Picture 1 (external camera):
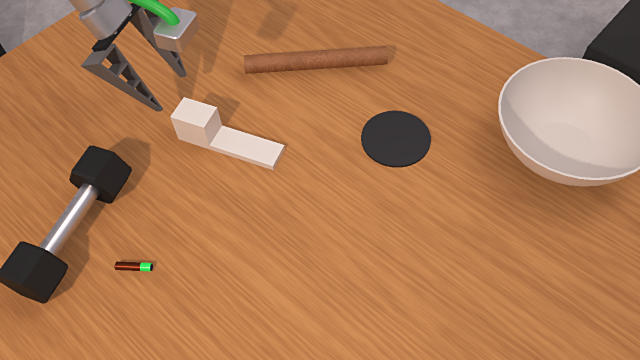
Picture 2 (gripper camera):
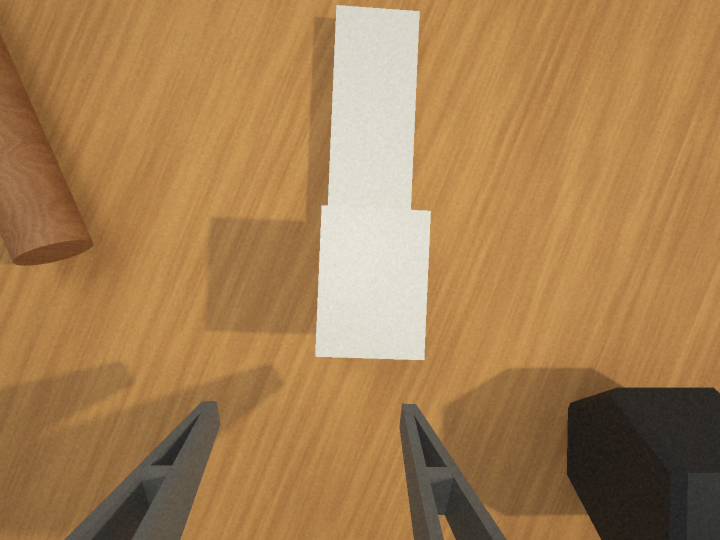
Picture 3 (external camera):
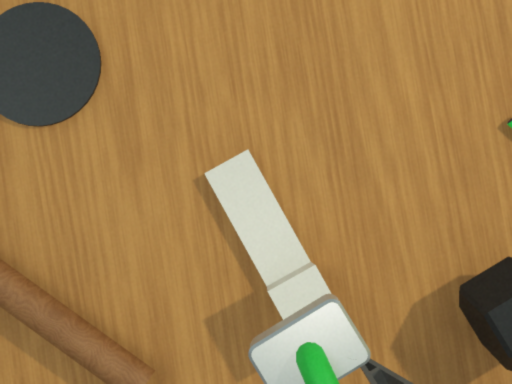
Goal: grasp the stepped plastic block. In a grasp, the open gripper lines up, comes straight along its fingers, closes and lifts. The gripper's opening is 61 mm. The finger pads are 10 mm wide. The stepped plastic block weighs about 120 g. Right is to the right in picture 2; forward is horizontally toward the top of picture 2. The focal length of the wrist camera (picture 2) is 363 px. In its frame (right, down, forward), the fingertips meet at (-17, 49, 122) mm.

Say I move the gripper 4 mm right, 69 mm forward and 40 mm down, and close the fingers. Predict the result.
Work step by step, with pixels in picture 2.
Open fingertips: (258, 222) and (395, 226)
Their height above the table: 9 mm
Way in: a finger hits the stepped plastic block at (418, 283).
Answer: A finger hits the stepped plastic block on the way in.
